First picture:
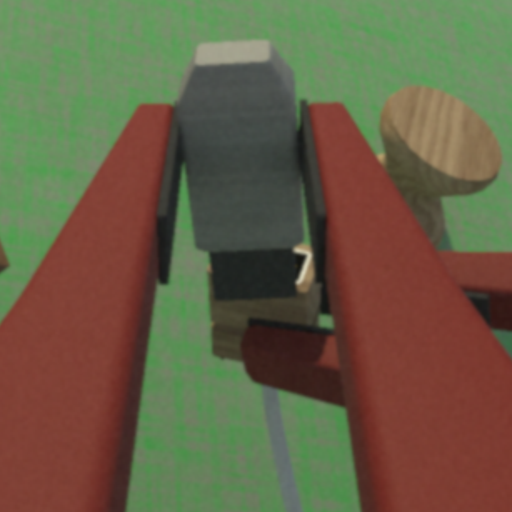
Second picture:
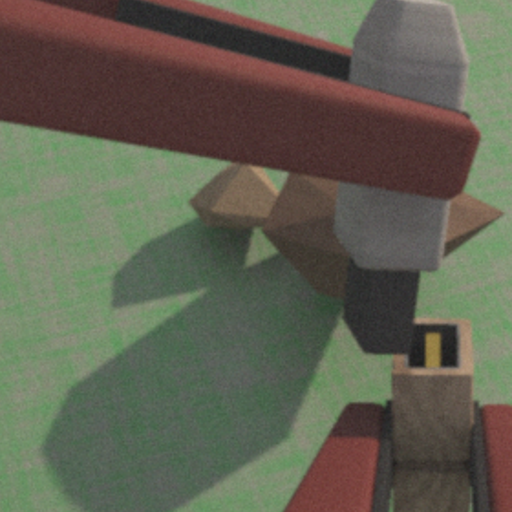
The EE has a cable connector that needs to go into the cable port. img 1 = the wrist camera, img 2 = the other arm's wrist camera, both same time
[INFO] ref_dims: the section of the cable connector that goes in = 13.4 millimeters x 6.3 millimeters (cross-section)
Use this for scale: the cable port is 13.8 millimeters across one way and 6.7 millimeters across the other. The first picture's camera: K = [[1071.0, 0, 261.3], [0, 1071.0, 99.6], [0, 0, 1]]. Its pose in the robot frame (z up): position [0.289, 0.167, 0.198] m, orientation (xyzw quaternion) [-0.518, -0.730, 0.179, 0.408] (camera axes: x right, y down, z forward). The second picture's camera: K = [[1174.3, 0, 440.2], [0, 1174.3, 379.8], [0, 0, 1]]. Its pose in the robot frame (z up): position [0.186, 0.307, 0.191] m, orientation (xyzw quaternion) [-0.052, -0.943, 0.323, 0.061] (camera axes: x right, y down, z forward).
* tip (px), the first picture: [255, 288]
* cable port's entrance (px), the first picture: [264, 259]
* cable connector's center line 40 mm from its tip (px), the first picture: [234, 73]
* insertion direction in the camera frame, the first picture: [0.01, 0.79, 0.61]
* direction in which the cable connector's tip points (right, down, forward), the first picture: [0.07, 0.87, 0.49]
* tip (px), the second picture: [374, 337]
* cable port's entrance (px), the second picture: [433, 345]
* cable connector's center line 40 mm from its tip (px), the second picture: [412, 28]
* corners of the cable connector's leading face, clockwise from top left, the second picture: [341, 319], [385, 321], [410, 355], [363, 354]
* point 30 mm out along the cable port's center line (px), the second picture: [436, 125]
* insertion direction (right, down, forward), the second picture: [-0.02, 0.89, 0.45]
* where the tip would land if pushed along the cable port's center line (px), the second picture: [375, 346]
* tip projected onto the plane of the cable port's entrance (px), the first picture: [256, 294]
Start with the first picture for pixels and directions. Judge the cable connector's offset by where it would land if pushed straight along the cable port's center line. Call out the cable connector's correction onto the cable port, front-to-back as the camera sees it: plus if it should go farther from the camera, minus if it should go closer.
+7.7 mm
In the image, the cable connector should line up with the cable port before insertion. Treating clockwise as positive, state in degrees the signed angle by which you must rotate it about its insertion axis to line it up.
+16.0°
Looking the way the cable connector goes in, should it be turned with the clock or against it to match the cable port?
With it
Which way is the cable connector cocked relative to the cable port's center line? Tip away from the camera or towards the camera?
towards
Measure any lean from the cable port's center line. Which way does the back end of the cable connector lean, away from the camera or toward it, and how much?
Away from the camera, 8.2 degrees.
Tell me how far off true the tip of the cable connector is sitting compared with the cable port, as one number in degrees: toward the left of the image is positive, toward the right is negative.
-3.5°
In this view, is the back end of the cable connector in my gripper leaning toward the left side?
Yes
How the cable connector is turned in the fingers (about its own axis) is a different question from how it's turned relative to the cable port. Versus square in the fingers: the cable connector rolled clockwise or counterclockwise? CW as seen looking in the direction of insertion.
clockwise
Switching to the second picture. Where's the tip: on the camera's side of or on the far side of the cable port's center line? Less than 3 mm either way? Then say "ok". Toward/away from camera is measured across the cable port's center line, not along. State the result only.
ok
